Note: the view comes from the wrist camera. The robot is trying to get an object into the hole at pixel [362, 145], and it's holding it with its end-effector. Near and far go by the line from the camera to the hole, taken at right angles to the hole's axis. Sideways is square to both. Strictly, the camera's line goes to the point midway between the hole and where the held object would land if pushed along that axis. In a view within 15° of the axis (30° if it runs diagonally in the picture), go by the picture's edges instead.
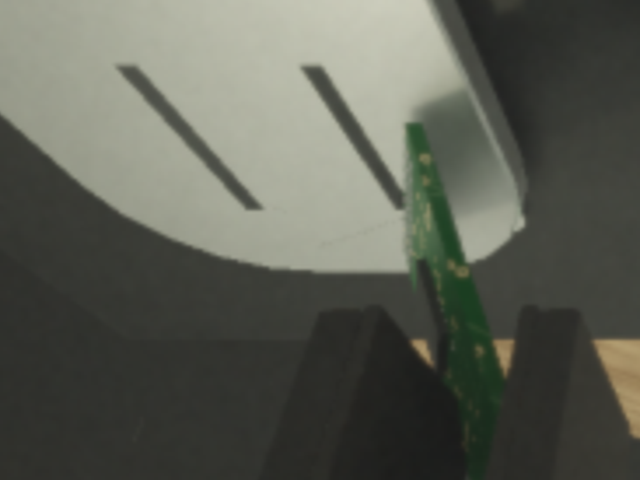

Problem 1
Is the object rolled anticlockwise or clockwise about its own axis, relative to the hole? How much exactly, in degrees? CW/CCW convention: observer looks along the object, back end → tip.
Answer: clockwise, 22 degrees
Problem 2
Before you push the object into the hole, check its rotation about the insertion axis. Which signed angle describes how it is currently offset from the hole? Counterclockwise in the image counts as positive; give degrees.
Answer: -22°
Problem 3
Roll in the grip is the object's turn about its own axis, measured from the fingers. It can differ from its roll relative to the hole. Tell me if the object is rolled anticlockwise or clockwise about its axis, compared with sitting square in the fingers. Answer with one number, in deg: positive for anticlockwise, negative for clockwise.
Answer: -23
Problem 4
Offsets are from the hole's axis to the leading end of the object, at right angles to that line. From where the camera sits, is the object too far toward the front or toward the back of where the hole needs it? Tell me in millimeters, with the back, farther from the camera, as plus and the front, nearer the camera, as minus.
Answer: +2.8 mm
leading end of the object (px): (411,192)
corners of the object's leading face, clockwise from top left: (403,121), (421,120), (418,250), (403,252)
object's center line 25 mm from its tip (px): (474,394)
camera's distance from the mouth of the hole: 9.7 cm
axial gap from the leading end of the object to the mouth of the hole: 0.17 cm
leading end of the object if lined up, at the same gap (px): (357,157)
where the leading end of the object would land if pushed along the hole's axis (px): (415,179)
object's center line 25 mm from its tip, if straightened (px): (341,411)
